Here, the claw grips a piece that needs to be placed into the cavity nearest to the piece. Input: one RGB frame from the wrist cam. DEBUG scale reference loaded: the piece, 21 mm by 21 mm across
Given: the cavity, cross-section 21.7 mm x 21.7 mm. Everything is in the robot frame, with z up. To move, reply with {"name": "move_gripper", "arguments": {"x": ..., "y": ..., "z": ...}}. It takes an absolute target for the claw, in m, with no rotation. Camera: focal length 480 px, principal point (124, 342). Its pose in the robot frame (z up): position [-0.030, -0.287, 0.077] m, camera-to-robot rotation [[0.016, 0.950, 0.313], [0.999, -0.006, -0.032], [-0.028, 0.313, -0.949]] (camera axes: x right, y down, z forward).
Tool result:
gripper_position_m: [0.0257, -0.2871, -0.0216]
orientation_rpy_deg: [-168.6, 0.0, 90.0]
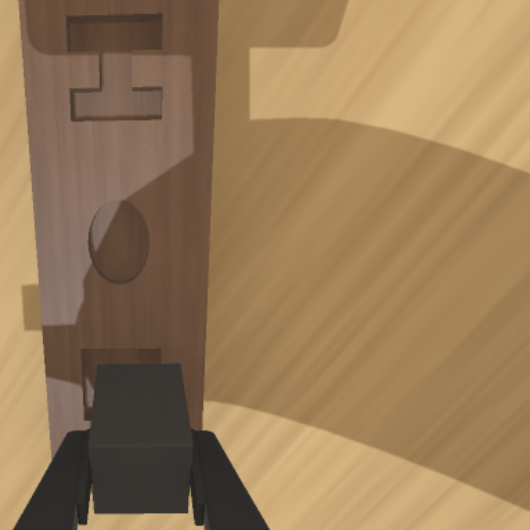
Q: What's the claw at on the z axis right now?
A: -0.0216
